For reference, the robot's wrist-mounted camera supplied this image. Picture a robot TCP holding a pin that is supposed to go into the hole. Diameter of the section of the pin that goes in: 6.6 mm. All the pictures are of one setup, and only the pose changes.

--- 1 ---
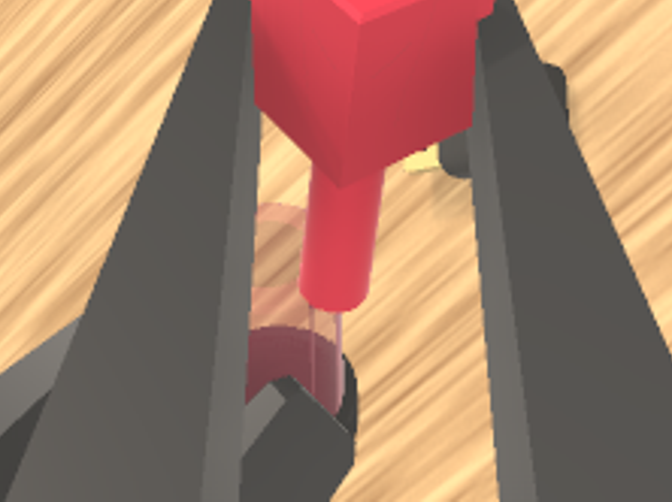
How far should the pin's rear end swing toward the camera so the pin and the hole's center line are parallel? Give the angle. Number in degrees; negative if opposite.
0

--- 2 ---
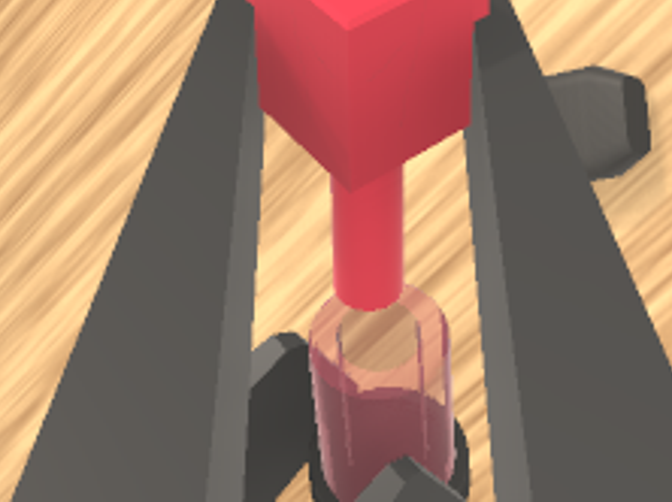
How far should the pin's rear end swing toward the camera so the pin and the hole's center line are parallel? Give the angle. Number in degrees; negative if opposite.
2

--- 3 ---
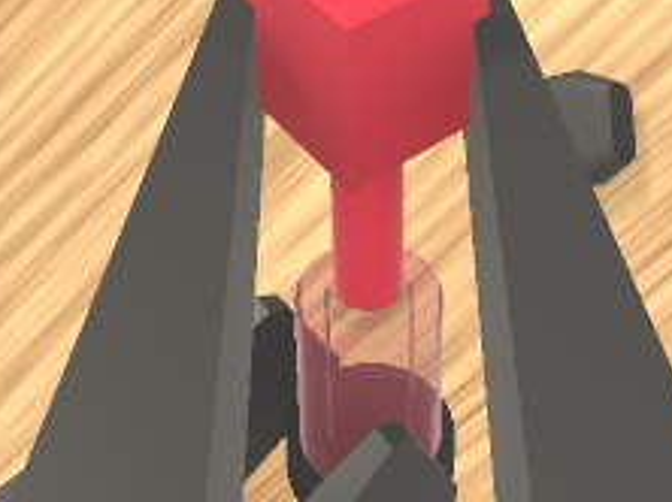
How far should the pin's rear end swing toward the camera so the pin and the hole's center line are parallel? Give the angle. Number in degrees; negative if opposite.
0
